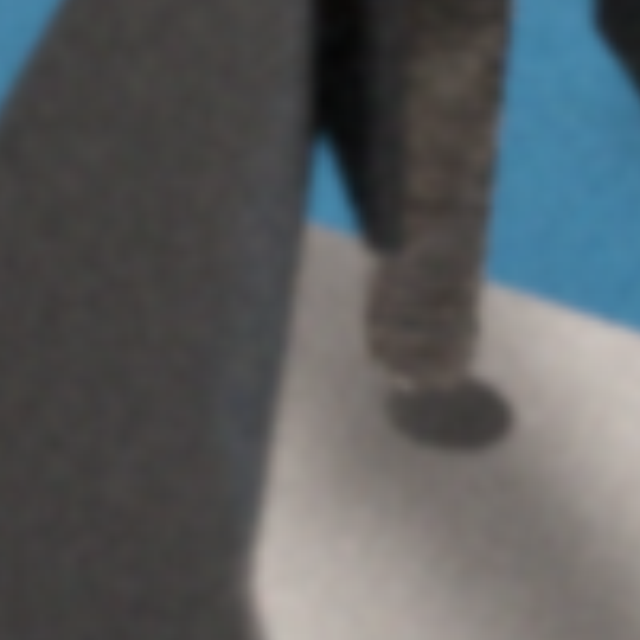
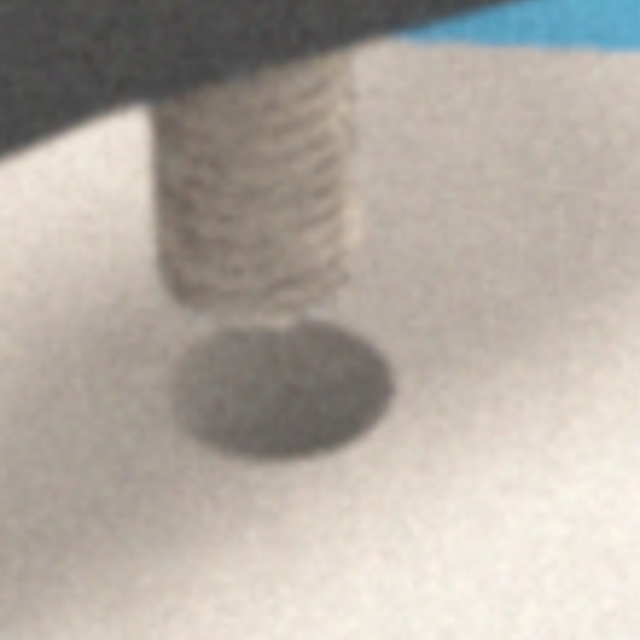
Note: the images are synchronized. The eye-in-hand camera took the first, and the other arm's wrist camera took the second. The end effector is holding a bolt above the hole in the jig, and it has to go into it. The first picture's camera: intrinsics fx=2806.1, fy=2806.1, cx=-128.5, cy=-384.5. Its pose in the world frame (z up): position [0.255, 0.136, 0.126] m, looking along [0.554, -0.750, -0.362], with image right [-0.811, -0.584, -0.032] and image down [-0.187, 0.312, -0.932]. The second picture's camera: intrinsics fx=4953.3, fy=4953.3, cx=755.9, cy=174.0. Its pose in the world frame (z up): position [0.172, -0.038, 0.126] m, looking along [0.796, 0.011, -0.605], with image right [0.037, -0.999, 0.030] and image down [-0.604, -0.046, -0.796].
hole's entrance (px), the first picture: [449, 411]
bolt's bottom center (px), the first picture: [418, 355]
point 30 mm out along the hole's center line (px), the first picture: [467, 35]
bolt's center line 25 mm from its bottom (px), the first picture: [450, 46]
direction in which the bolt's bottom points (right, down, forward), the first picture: [-0.01, 0.92, 0.39]
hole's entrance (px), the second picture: [280, 388]
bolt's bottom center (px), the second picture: [257, 265]
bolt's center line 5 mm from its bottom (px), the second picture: [253, 167]
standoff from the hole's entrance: 4 mm
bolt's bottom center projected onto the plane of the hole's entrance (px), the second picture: [261, 353]
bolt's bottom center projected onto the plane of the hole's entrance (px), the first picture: [415, 408]
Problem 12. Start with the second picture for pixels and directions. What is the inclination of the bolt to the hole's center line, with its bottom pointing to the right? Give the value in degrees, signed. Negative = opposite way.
0
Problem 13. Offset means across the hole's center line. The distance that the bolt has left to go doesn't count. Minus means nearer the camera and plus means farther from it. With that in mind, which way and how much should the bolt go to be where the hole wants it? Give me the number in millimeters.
-2 mm
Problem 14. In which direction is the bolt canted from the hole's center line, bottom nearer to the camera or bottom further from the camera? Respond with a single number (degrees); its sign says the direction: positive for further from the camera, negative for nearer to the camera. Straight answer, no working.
3
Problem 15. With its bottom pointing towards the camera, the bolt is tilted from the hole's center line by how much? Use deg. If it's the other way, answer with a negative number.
-3
